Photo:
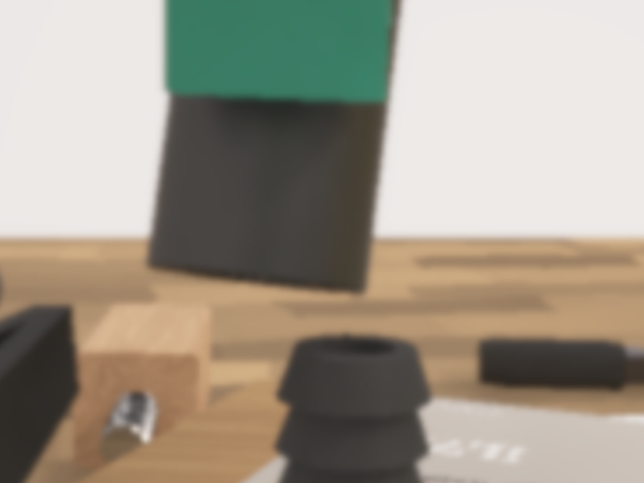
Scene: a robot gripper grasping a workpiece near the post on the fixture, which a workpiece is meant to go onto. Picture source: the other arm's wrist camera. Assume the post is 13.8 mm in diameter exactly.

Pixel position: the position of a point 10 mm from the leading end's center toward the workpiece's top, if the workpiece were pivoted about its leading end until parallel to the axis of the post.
(259, 168)
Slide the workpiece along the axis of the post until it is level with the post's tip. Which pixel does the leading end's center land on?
(255, 337)
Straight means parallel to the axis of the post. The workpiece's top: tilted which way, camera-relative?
Away from the camera.
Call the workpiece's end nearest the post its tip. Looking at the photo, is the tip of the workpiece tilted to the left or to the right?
To the left.
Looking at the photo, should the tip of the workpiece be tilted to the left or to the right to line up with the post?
To the right.
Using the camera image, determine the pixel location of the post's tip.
(356, 346)
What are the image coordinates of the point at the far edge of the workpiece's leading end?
(257, 285)
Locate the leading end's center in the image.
(256, 281)
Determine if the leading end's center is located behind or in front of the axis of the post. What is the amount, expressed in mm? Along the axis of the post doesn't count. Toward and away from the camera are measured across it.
2.8 mm behind
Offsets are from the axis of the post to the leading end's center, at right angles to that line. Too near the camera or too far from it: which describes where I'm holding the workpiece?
Too far from it.
